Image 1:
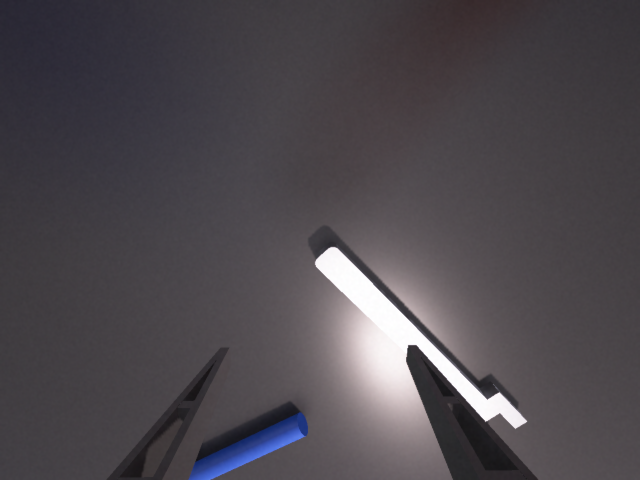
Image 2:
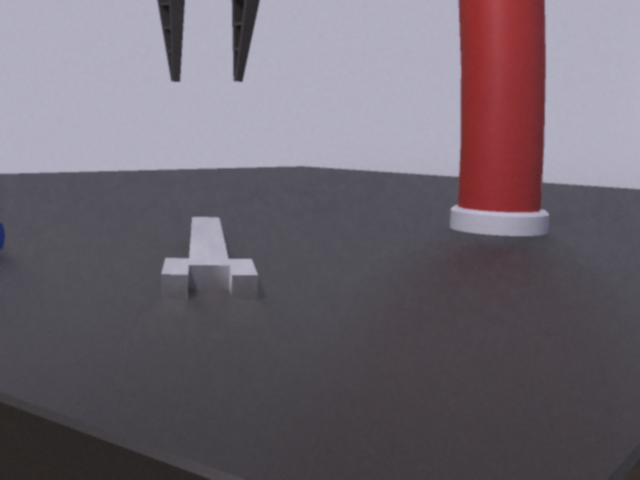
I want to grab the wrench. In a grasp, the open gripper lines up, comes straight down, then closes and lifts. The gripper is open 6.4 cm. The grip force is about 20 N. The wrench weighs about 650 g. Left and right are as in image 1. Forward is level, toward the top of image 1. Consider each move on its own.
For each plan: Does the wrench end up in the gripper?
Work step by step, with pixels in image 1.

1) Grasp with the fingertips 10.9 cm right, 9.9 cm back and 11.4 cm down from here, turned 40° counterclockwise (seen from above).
Open fingertips: (410, 372) and (471, 333)
Their height above the table: 0.8 cm
Way in: clear.
The fingers overlap it by 0.5 cm from their tips.
Width at the pads: 2.1 cm
Once gripped, the pads press on it head-on.
Weight: about 650 g
Center of mass: (431, 358), 0.1 cm horizontally from the middle of where it's gripped
The pads can hold that.
Answer: Yes

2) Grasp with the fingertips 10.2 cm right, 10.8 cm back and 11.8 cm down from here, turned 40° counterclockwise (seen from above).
Open fingertips: (401, 376) and (459, 338)
Their height above the table: 0.4 cm
Way in: clear.
The fingers overlap it by 0.9 cm from their tips.
Width at the pads: 2.2 cm
Once gripped, the pads press on it head-on.
Weight: about 650 g
Center of mass: (431, 358), 0.2 cm horizontally from the middle of where it's gripped
The pads can hold that.
Answer: Yes

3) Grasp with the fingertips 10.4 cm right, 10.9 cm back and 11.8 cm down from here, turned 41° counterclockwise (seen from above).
Open fingertips: (403, 378) and (460, 339)
Their height above the table: 0.3 cm
Way in: clear.
The fingers overlap it by 1.0 cm from their tips.
Width at the pads: 2.1 cm
Once gripped, the pads press on it head-on.
Weight: about 650 g
Center of mass: (431, 358), 0.4 cm horizontally from the middle of where it's gripped
The pads can hold that.
Answer: Yes
